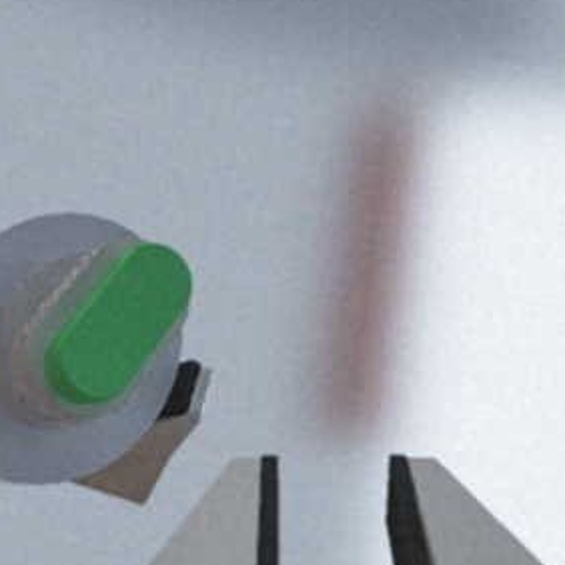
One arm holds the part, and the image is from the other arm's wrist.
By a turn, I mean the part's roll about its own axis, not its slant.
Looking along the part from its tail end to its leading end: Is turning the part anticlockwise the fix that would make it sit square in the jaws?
No
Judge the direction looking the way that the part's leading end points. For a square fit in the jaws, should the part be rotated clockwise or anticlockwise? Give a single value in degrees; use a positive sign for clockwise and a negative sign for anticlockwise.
20
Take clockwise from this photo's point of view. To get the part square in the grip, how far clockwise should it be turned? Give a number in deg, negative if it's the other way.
-20
